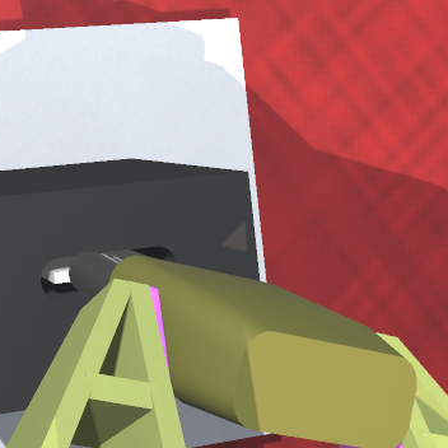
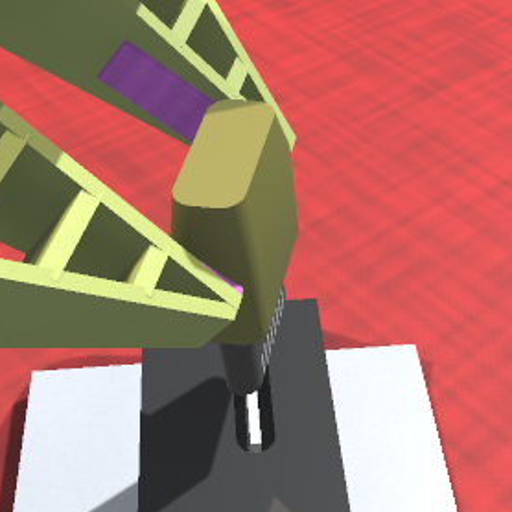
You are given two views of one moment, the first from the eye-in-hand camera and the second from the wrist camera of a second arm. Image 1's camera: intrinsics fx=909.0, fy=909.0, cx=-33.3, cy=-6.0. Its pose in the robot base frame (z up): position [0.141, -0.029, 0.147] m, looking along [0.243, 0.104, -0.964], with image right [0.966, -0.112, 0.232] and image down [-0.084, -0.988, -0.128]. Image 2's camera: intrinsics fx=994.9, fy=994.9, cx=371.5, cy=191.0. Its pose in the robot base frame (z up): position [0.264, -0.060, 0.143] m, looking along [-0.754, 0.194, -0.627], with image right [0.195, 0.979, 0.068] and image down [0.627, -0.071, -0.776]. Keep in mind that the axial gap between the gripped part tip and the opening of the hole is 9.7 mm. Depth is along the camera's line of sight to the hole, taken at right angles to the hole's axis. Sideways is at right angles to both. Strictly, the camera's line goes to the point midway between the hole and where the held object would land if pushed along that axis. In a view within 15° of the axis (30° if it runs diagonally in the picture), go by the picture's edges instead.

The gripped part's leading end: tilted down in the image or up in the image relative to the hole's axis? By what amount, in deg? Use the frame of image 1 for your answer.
4 degrees up
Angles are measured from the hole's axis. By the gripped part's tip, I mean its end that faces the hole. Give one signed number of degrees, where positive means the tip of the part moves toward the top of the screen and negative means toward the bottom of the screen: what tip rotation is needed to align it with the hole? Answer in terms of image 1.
-4
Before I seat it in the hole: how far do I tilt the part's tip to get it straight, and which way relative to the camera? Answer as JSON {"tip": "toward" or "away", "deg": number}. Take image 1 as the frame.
{"tip": "away", "deg": 6}
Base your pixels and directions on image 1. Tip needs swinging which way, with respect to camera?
Away from the camera.
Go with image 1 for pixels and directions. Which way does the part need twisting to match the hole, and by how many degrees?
Counterclockwise, 18°
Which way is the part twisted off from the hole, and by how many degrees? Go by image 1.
Clockwise, 18°
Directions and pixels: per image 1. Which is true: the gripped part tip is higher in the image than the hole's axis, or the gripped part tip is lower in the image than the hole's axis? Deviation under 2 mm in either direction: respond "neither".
neither
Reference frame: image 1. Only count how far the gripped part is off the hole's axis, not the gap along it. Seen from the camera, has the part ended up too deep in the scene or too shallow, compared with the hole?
Too shallow
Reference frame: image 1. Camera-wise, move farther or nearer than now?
Farther
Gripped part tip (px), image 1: [137, 281]
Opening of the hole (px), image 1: [110, 272]
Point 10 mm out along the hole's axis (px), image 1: [145, 288]
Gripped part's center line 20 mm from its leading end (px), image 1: [245, 344]
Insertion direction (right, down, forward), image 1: [-0.23, 0.13, 0.96]
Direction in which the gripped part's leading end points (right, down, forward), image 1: [-0.30, 0.03, 0.95]
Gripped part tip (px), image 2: [257, 339]
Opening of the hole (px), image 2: [252, 396]
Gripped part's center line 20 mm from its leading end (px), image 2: [238, 225]
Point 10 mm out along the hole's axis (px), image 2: [251, 343]
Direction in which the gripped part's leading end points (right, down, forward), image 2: [0.03, 0.73, 0.69]
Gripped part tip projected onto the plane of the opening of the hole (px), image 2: [258, 391]
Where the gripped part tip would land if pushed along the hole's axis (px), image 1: [103, 267]
